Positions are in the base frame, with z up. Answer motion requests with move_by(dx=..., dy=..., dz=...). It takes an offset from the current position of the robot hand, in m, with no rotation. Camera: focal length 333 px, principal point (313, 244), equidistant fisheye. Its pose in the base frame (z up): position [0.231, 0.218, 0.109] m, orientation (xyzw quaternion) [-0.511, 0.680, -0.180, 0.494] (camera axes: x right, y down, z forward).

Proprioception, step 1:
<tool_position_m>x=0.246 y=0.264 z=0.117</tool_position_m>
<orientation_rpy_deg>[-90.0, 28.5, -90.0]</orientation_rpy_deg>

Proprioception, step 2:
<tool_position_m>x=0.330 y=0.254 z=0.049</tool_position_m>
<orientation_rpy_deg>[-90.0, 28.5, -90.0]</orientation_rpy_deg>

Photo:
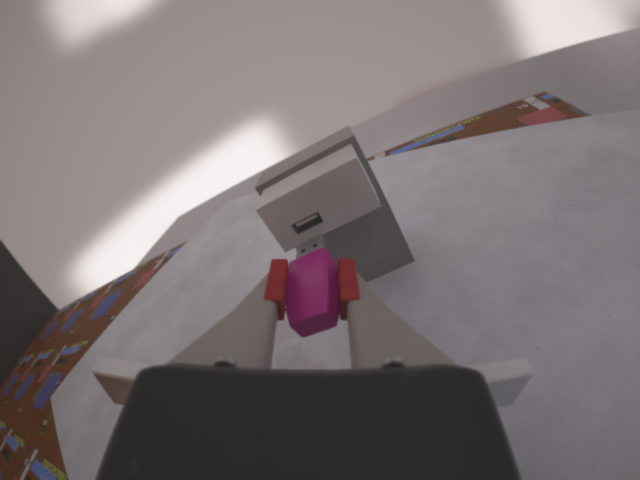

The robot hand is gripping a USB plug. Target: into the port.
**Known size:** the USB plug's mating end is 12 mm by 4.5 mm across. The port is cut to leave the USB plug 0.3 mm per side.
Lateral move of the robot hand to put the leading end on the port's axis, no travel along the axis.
move_by(dx=0.000, dy=-0.001, dz=0.006)

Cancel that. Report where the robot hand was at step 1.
x=0.246 y=0.264 z=0.117
